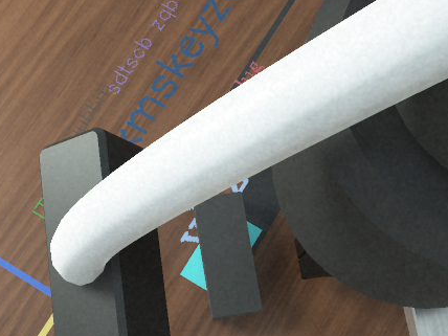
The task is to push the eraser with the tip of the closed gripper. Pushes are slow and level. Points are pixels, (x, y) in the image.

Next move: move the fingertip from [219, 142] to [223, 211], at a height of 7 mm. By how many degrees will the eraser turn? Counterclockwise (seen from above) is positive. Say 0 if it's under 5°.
0
